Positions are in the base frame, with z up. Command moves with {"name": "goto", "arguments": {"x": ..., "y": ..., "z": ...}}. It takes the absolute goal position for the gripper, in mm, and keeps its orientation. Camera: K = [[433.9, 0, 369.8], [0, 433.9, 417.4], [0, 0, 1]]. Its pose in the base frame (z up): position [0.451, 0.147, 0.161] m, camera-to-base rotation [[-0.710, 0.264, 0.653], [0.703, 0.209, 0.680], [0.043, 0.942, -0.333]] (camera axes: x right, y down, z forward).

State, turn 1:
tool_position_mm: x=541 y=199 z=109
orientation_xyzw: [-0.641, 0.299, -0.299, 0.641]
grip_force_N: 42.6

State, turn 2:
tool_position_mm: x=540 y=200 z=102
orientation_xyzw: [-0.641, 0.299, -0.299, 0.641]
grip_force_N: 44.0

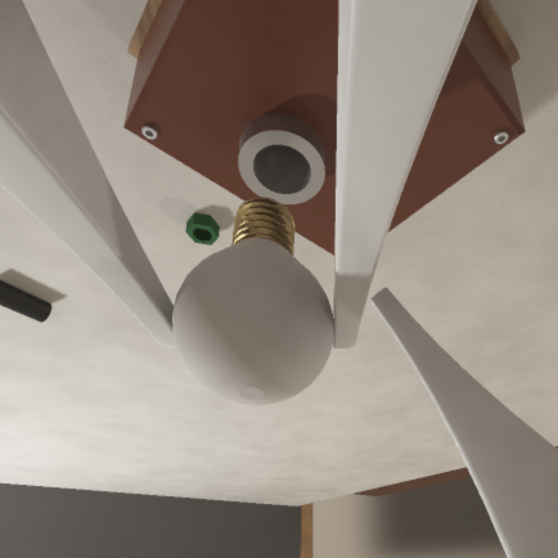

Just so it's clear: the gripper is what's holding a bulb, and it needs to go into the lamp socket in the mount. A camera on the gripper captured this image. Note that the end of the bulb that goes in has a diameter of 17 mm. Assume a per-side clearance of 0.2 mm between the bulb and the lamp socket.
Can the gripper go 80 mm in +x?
{"name": "goto", "arguments": {"x": 620, "y": 200, "z": 102}}
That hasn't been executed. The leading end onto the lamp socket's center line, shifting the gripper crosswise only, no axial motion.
{"name": "goto", "arguments": {"x": 538, "y": 204, "z": 102}}
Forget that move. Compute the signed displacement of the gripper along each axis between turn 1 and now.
x=-1 y=1 z=-7
